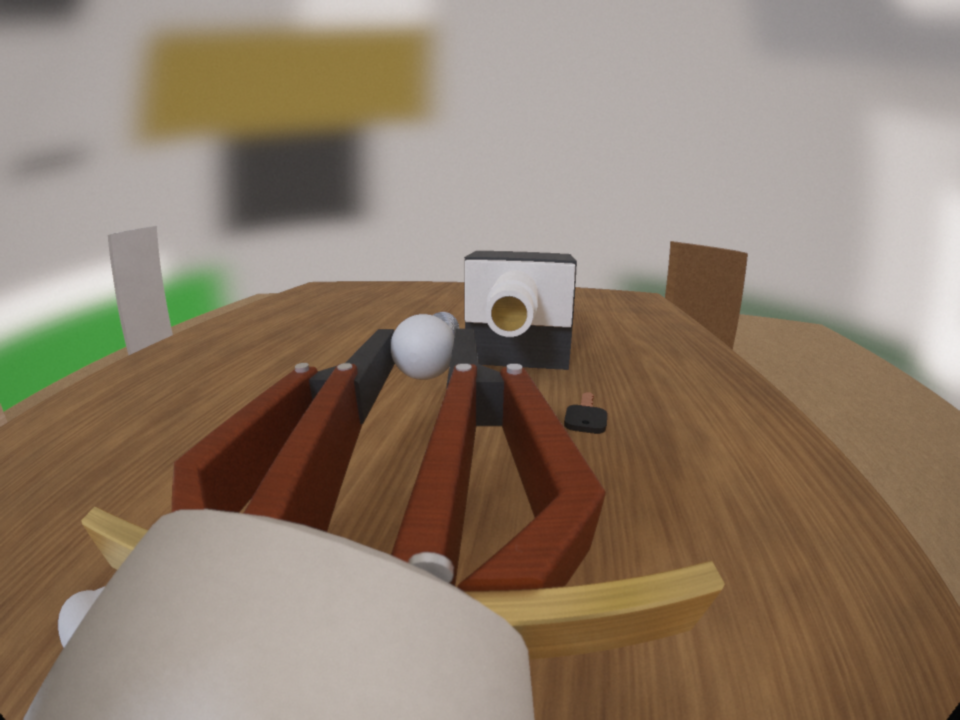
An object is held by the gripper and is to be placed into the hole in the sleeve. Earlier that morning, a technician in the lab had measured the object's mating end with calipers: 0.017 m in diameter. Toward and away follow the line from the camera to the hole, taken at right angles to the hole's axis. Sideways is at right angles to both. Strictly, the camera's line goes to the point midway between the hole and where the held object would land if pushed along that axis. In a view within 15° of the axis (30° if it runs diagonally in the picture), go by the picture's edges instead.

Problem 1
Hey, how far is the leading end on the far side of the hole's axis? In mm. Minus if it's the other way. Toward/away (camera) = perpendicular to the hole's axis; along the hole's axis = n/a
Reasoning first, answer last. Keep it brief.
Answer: Leading end at (443, 327), hole at (509, 313)
Gap along the axis ≈ 0.6 mm
Pushed straight in, it lands at (443, 327)
Its miss has a component of 45.0 px to the far side
Scale that way ≈ 1.92 px/mm
Offset = 45.0 / 1.92 = 23.4 mm
Answer: +23.4
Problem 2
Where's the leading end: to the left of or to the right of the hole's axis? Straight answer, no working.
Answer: left
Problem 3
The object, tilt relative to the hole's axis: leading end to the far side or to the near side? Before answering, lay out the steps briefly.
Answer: If it were straight, the object would be seen about 22° from end-on
It's seen about 20° from end-on
Its back end leans 22 - 20 = 2° to the near side, so its leading end points to the far side
Answer: far side
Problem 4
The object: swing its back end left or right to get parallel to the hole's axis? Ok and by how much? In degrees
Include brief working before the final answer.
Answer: Leading end at (443, 327)
30 mm back along its center line: (426, 344)
If it were straight, that would be at (427, 347)
The difference has a component of 2.1 px left
At about 2.31 px/mm, that's 2.1 / 2.31 = 0.9 mm
Its back end leans asin(0.9 / 30) = 2° that way, so its leading end points right
Answer: right, 2°
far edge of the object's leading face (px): (436, 340)
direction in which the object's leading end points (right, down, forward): [0.16, -0.29, 0.94]
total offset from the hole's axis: 33.8 mm
